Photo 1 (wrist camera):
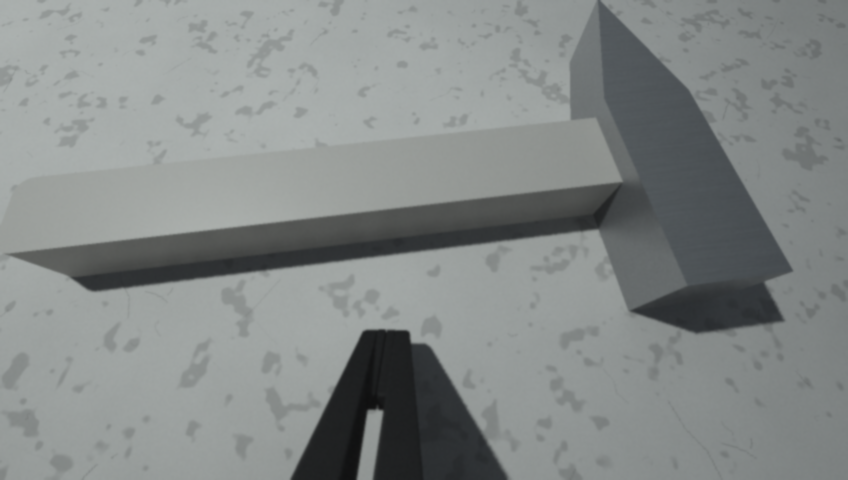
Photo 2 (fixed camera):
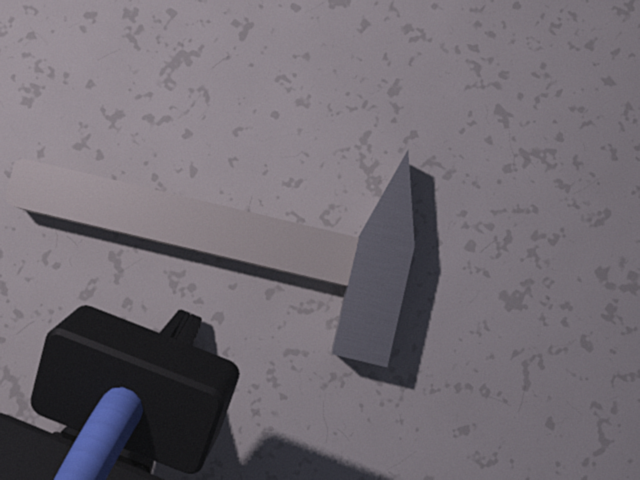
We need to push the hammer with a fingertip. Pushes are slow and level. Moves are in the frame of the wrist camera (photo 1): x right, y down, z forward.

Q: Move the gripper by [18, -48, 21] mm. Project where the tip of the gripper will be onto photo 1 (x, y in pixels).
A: [449, 173]

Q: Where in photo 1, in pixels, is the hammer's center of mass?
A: [612, 169]

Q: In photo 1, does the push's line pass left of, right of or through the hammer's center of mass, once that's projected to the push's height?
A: Left of it

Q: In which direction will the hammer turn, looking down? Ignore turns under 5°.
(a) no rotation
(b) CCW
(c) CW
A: c

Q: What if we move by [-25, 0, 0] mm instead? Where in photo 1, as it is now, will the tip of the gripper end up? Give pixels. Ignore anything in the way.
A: [294, 335]
